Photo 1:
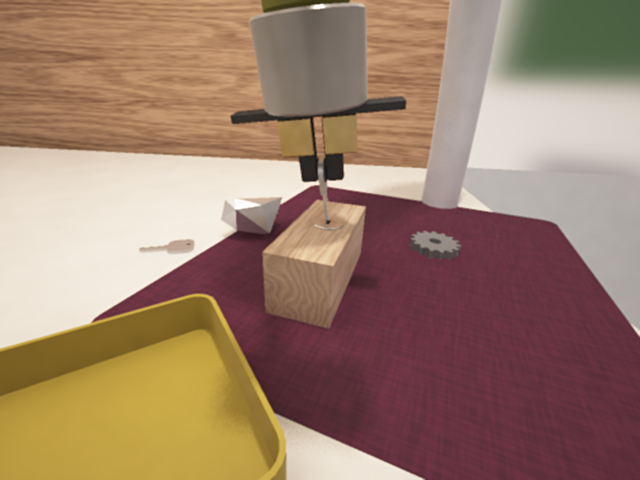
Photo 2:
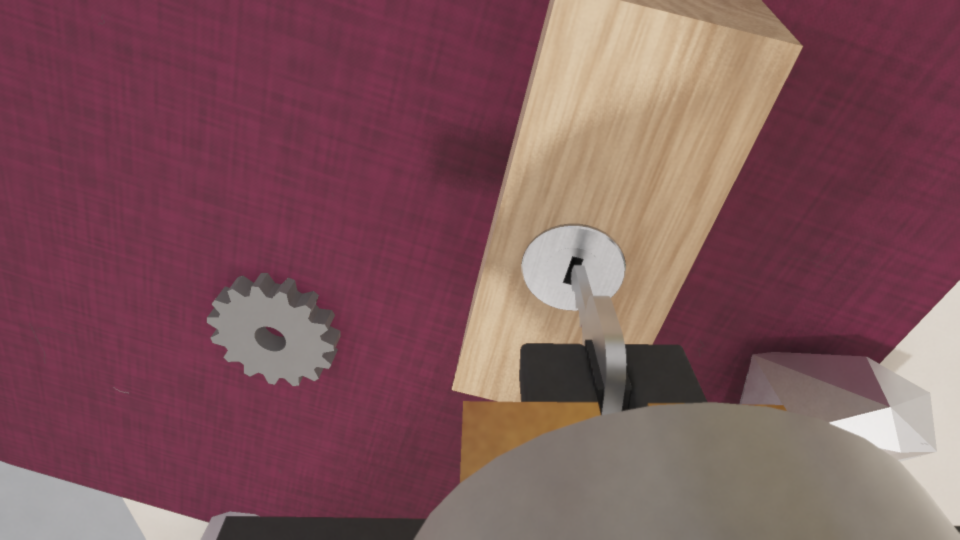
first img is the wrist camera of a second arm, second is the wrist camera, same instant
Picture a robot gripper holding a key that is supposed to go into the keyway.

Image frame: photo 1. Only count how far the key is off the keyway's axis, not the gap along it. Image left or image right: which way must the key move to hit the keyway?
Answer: Image right
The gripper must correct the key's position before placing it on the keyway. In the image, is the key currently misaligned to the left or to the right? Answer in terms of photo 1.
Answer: To the left
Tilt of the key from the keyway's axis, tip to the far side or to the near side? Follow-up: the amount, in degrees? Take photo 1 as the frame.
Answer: 6° to the far side
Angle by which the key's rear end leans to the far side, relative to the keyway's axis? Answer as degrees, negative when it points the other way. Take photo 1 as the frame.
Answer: -6
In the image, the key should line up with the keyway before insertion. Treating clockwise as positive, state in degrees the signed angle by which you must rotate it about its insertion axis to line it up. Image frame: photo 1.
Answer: +12°
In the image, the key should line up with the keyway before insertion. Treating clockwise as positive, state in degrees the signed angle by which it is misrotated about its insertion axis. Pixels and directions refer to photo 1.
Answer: -12°
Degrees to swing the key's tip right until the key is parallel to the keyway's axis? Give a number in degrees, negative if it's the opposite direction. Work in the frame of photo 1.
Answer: -8
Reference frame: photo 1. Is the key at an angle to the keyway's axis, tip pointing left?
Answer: no
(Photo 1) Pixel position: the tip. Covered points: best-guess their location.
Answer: (327, 220)
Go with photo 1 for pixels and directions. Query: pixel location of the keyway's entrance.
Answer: (328, 222)
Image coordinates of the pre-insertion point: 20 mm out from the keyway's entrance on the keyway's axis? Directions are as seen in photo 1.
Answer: (329, 199)
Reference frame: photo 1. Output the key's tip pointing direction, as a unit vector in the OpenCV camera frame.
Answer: [0.10, 0.84, 0.53]
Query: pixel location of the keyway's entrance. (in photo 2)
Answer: (572, 271)
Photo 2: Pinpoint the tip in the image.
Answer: (576, 274)
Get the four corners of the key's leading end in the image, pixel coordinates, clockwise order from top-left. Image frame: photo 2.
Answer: (571, 270), (581, 270), (581, 278), (571, 278)
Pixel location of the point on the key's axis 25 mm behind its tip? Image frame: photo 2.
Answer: (590, 329)
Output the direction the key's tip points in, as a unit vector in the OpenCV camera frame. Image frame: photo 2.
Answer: [0.01, -0.49, 0.87]
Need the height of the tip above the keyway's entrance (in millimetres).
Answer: 1.5
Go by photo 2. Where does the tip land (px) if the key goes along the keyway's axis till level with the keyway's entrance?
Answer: (576, 271)
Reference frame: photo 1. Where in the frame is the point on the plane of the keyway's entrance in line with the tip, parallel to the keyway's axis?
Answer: (327, 222)
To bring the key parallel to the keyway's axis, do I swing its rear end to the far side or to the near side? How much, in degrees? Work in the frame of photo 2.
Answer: 6° to the far side
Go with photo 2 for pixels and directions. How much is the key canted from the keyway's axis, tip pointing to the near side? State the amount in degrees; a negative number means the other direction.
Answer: -6
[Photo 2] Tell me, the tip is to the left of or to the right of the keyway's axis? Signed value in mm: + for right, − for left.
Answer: 0.9
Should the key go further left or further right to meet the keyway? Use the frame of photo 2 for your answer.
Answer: left
